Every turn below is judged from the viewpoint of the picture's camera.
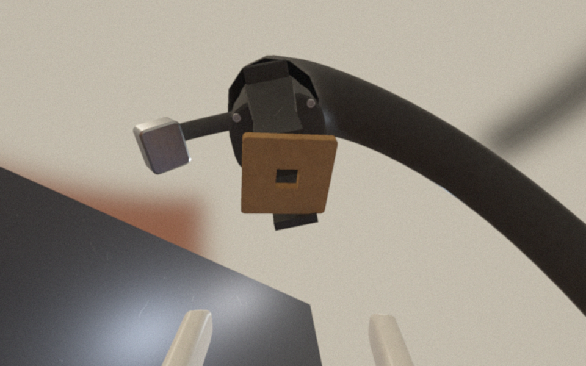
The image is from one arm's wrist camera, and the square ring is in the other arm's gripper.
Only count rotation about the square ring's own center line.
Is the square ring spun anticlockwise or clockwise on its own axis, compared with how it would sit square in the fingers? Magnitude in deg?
15° clockwise

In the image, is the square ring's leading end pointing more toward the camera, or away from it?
toward
